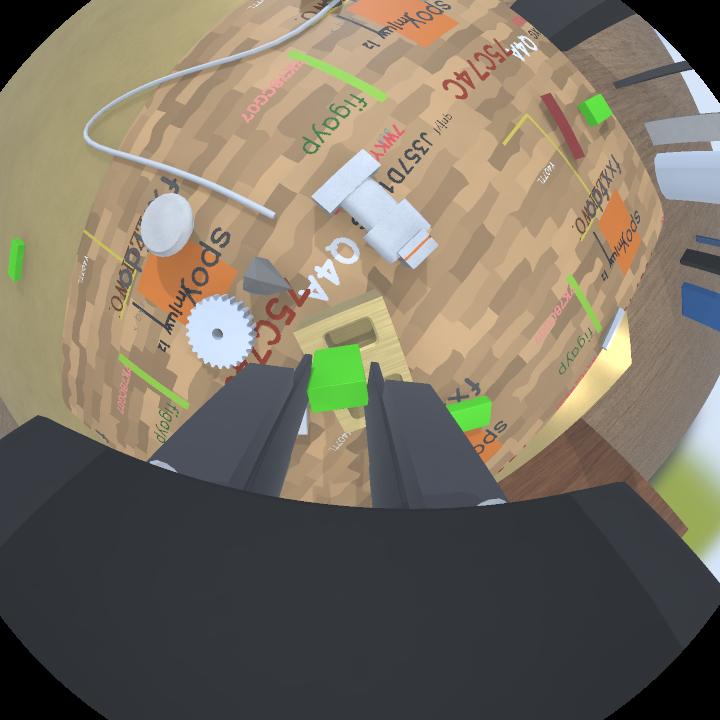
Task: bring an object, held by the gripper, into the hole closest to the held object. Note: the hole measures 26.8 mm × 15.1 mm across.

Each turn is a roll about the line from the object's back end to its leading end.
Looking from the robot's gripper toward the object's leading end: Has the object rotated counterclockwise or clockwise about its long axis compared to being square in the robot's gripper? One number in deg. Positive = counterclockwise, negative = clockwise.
16

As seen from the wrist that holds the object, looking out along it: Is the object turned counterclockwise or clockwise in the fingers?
counterclockwise

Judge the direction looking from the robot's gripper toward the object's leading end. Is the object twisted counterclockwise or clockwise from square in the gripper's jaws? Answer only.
counterclockwise

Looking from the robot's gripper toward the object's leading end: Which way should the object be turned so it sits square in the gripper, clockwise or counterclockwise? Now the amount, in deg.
clockwise, 16 degrees
